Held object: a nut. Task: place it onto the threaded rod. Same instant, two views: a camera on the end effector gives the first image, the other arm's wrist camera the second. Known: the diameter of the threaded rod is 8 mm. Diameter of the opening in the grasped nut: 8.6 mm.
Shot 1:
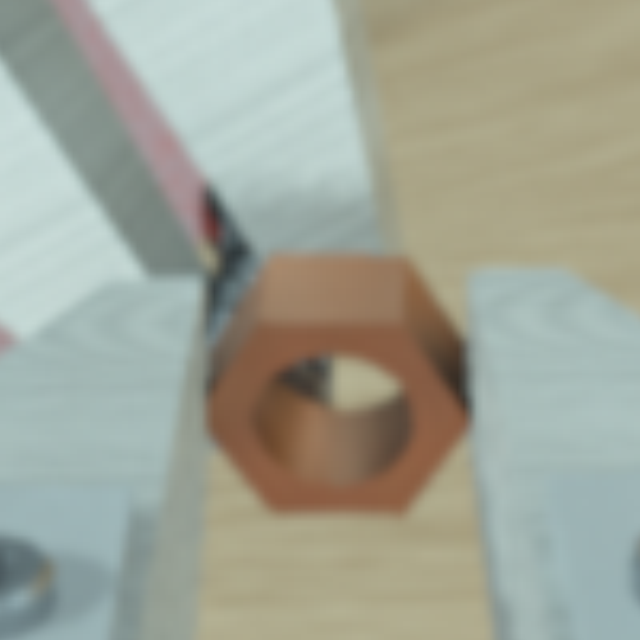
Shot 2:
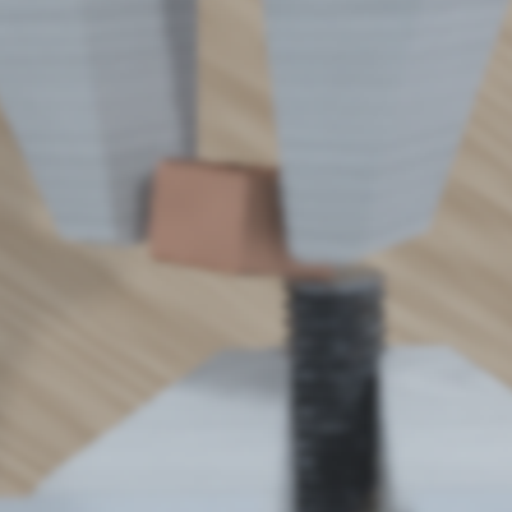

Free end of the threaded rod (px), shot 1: [263, 413]
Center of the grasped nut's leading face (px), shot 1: [342, 347]
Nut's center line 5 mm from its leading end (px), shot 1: [335, 401]
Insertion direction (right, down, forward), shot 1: [0.01, -0.40, 0.91]
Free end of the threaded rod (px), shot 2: [334, 273]
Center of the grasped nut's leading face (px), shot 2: [243, 263]
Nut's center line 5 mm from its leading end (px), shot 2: [250, 194]
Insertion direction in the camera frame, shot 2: [0.01, 0.97, 0.23]
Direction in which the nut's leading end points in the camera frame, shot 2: [-0.11, 0.98, 0.15]
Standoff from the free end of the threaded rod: 1.2 mm
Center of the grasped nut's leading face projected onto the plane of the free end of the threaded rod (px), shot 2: [244, 279]
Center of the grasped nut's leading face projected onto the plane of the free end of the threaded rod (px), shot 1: [342, 337]
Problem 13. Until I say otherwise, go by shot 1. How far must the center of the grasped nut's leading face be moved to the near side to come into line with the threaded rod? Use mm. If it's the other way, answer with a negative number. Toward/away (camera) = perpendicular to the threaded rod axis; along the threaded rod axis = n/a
-5.2
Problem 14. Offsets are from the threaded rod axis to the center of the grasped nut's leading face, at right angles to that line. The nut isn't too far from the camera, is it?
No, it isn't.
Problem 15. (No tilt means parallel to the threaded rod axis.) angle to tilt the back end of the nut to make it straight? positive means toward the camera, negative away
+7.5°
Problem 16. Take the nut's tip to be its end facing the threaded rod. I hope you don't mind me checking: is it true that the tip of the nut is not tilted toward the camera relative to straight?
No
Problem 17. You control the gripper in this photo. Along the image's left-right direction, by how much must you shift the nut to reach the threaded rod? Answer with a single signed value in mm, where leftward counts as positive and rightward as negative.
+4.3 mm
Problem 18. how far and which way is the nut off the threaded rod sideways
4.3 mm right
